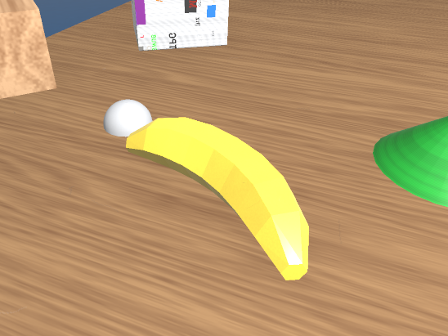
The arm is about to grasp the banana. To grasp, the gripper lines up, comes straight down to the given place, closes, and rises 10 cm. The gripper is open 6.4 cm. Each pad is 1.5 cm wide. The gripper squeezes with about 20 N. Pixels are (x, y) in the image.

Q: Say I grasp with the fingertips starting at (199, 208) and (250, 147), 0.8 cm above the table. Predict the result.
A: It's held firmly, and lifts cleanly.
